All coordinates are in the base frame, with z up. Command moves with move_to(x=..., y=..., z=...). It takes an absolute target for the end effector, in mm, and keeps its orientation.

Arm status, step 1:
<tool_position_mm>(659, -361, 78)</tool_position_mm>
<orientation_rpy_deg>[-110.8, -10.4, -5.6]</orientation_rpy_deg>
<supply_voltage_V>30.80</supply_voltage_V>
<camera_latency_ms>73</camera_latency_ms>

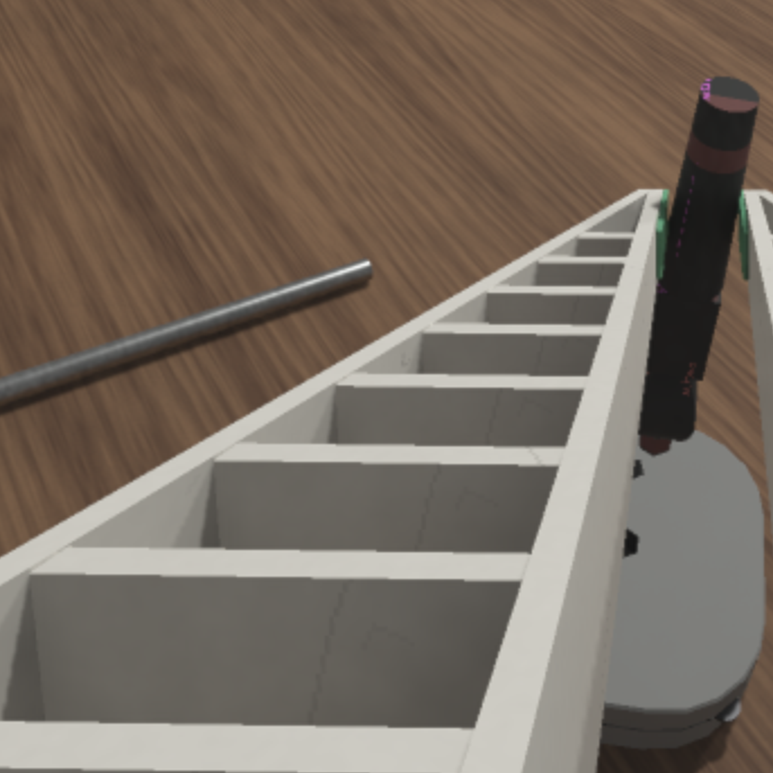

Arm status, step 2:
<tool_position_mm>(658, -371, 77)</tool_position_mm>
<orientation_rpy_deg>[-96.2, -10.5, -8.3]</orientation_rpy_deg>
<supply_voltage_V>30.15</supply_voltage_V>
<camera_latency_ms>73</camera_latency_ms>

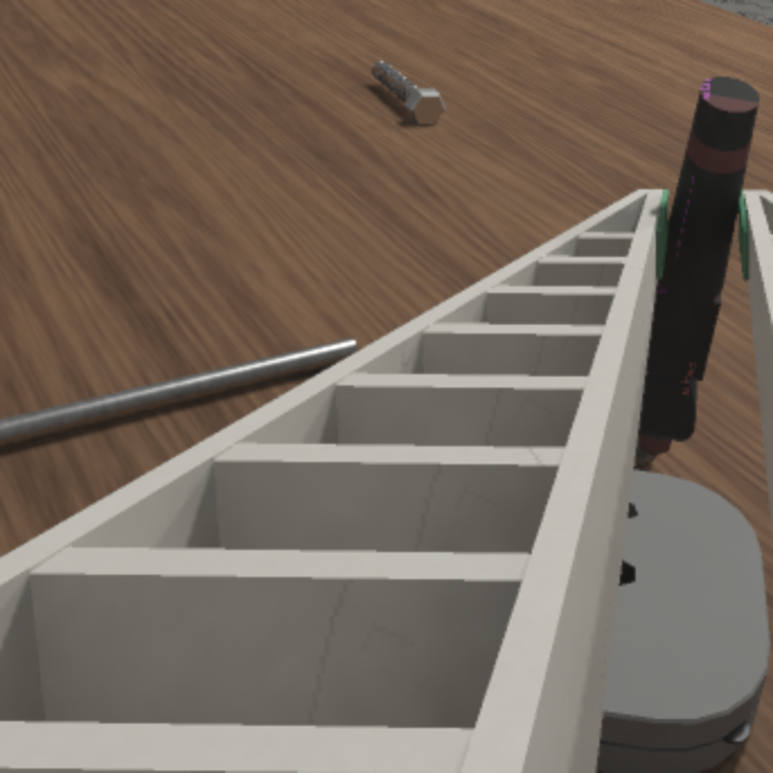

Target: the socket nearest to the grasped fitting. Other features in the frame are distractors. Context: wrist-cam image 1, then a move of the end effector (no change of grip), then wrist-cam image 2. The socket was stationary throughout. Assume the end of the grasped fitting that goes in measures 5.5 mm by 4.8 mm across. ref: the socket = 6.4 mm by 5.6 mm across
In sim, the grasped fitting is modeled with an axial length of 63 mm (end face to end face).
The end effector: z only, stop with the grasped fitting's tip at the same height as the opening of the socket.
move_to(x=658, y=-371, z=53)
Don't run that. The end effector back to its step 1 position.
move_to(x=659, y=-361, z=78)
